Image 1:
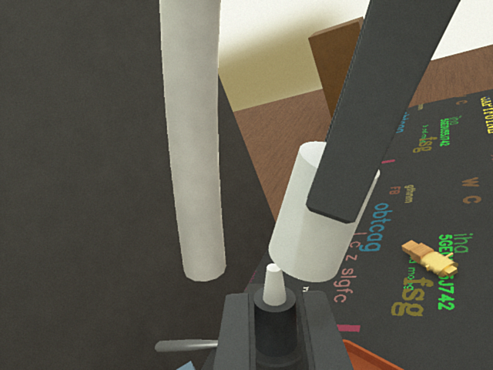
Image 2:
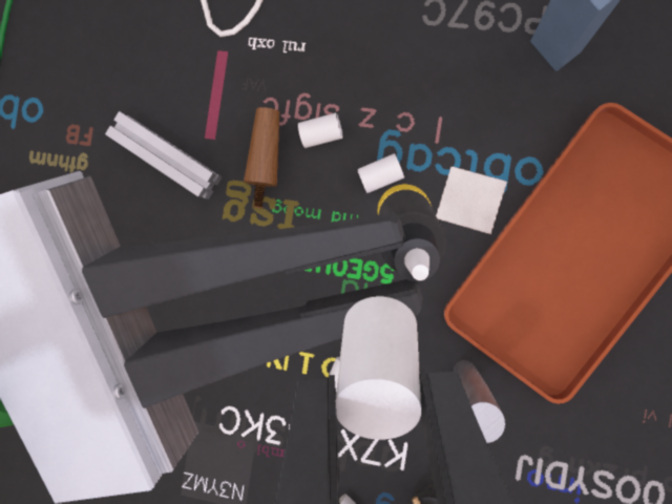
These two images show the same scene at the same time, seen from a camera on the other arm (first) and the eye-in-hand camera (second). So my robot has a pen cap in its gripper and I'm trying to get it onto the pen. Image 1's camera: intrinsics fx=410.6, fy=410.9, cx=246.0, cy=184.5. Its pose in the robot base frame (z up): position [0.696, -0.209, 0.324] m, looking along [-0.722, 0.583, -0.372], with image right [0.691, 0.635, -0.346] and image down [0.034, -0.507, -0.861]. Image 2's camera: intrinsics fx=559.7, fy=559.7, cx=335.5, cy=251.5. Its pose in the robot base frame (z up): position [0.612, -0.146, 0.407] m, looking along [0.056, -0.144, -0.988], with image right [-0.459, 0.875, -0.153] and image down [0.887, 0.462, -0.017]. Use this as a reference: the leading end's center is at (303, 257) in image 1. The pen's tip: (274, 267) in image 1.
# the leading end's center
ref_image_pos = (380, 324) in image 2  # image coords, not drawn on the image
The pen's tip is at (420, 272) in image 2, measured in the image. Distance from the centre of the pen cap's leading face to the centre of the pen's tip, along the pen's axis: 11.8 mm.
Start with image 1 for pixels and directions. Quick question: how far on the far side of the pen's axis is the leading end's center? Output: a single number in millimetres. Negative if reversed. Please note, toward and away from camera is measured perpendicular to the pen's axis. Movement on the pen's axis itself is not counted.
-12.5
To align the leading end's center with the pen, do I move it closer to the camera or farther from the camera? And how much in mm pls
12.5 mm farther
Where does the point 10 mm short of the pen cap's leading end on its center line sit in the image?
(314, 225)
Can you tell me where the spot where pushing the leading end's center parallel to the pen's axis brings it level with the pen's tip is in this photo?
(302, 295)
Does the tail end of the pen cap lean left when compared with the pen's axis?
No
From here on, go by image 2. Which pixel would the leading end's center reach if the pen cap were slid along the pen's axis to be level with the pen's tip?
(379, 307)
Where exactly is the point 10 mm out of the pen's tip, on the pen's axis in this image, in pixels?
(423, 285)
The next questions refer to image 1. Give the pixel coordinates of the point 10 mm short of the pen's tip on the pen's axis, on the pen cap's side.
(273, 238)
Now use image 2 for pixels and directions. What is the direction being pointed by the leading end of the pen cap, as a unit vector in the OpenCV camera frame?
[0.09, -0.53, 0.84]
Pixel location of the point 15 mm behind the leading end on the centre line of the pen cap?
(378, 366)
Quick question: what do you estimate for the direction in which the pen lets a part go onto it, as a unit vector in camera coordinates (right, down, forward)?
[0.06, -0.28, 0.96]
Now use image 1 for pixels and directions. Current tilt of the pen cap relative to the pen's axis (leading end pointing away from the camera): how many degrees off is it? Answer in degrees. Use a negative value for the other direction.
+5
